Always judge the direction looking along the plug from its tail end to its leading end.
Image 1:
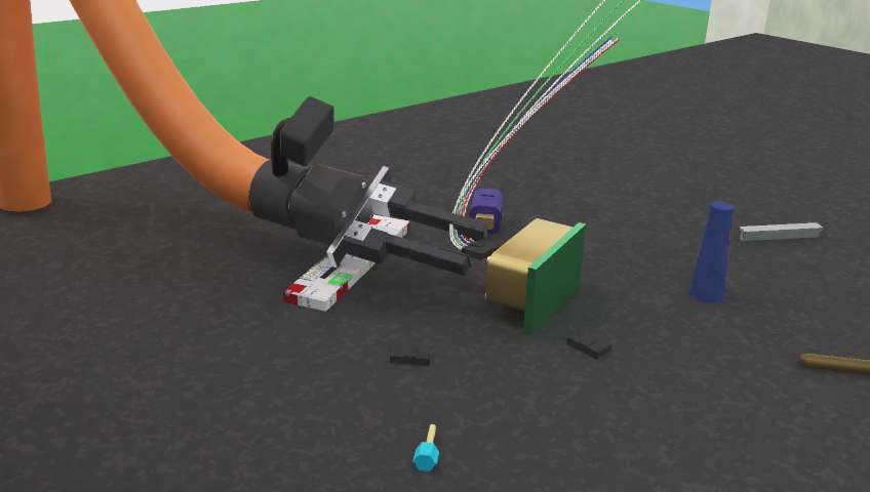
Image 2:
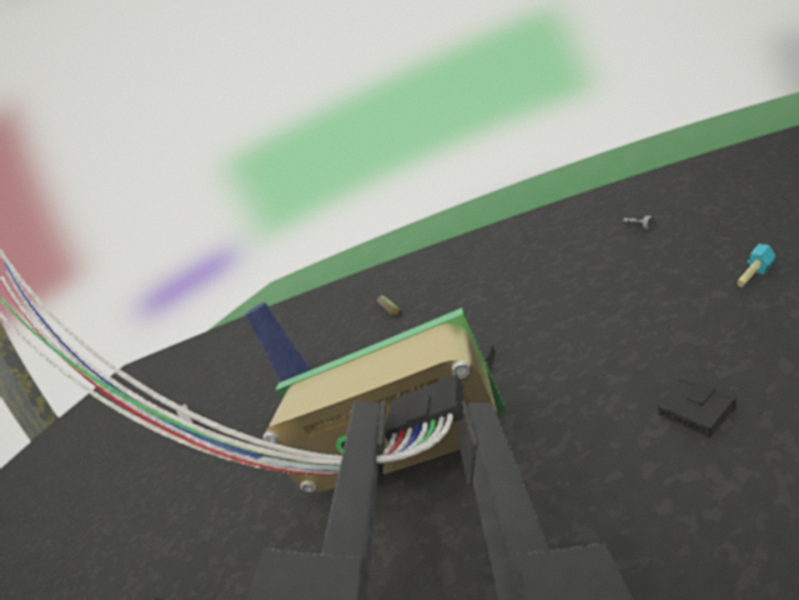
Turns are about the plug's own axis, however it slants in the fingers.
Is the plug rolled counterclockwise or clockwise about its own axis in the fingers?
Counterclockwise

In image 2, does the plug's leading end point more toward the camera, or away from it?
Away

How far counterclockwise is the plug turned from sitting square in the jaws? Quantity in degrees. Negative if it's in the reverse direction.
32
